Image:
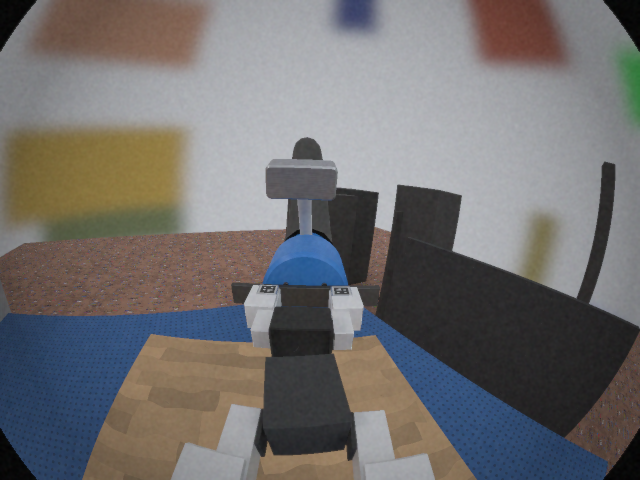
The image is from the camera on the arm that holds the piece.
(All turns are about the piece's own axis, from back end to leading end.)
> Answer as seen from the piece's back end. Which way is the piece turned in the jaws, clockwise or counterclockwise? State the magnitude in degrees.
0°
